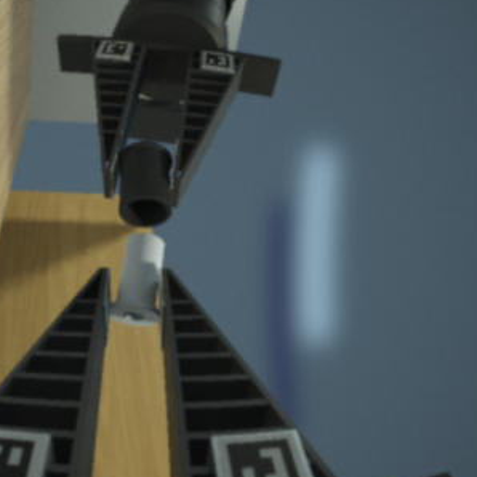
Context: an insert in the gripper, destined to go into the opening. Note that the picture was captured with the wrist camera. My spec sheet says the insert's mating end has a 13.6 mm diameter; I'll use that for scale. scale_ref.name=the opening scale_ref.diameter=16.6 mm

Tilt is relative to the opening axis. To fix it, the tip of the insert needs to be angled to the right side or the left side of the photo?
It needs to be angled to the left side.
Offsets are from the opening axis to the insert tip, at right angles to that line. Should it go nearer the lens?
Yes
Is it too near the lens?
No
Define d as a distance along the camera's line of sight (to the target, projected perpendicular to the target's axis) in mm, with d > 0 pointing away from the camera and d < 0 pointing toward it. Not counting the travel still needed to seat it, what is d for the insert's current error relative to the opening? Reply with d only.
1.9
